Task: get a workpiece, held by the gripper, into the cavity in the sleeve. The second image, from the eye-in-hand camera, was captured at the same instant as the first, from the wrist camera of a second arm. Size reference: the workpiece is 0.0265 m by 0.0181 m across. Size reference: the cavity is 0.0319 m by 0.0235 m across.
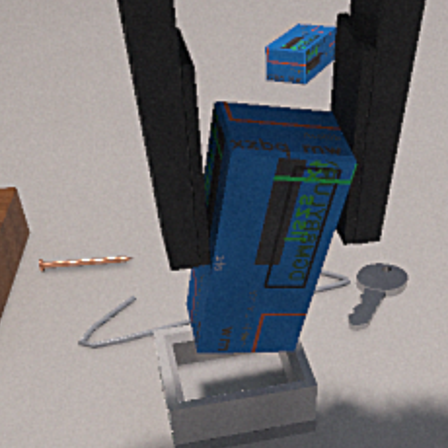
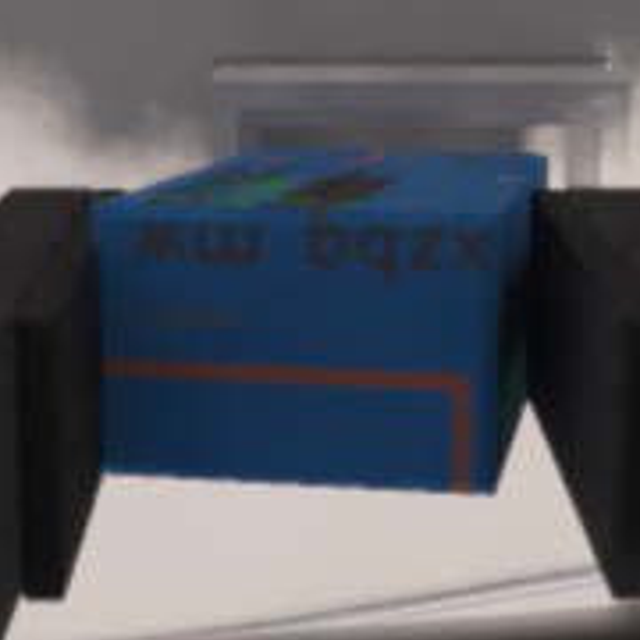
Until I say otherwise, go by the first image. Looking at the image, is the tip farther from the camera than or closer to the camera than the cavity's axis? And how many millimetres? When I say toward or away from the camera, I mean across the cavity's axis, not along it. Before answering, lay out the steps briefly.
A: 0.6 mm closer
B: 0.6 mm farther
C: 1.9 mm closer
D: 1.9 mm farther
The first image: tip at (239, 330), cavity at (232, 357)
The second image: tip at (405, 246), cavity at (418, 245)
Let g be the gap along the axis, d the offset away from the first image's camera, and s the offset to the right in the first image
s ≈ 2.3 mm
In the first image it looks 7.0 mm out along the axis: 0.73 g + 0.69 d - 0.01 s = 7.0
In the second image it looks -0.3 mm out along the axis: 0.21 g + 0.87 d - 0.45 s = -0.3
Solving: g = 11.4 mm, d = -1.9 mm
Final answer: C

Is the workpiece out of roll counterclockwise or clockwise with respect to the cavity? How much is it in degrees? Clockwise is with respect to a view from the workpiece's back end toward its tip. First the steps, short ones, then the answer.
Across its tip, its midline runs from (194, 330) to (282, 329)
Matched to the cavity, that would run from (194, 330) to (282, 329)
So it's rolled about 0°
Final answer: 0°

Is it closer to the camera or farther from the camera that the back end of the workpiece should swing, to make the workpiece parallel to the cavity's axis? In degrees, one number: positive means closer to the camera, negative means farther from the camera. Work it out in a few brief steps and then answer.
If it were straight, the workpiece would be seen about 49° from end-on
It's seen about 47° from end-on
Its back end leans 49 - 47 = 2° closer to the camera, so its tip points farther from the camera
Final answer: -2

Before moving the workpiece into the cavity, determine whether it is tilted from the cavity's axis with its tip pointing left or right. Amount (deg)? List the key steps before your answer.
Tip at (239, 330)
50 mm back along its center line: (279, 156)
If it were straight, that would be at (231, 147)
The difference has a component of 47.6 px right
At about 4.74 px/mm, that's 47.6 / 4.74 = 10.0 mm
Its back end leans asin(10.0 / 50) = 12° that way, so its tip points left
Final answer: 12° left
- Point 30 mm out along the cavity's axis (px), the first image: (227, 268)
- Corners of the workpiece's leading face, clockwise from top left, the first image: (189, 309), (276, 309), (290, 351), (199, 353)
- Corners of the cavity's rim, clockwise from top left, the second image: (258, 129), (582, 129), (575, 359), (259, 359)
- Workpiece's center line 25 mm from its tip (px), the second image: (364, 283)
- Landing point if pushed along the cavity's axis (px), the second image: (399, 223)
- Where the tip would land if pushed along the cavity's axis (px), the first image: (241, 361)
